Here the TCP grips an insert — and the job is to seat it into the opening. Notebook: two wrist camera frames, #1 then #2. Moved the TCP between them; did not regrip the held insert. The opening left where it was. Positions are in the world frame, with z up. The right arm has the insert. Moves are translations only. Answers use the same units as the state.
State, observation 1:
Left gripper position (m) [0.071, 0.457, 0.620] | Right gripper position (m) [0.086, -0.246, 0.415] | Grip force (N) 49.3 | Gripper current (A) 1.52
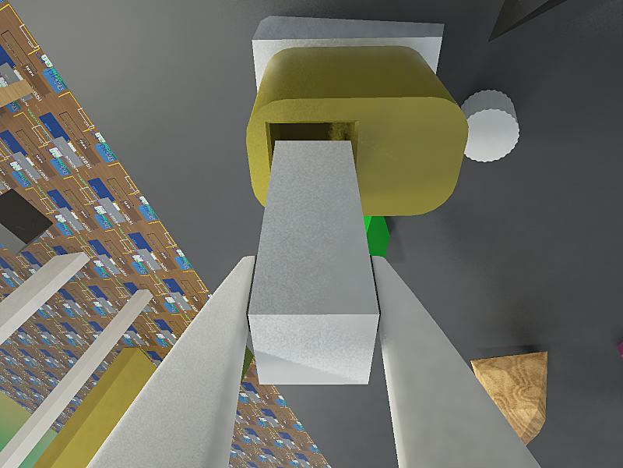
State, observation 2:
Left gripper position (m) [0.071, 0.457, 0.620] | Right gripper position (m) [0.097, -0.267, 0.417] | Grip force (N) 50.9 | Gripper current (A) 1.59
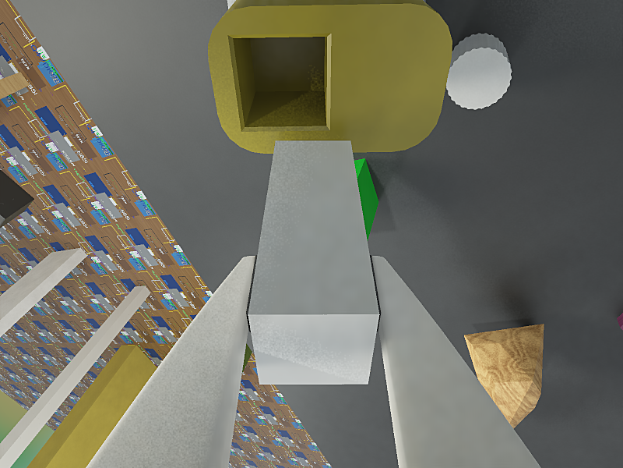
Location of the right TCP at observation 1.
[0.086, -0.246, 0.415]
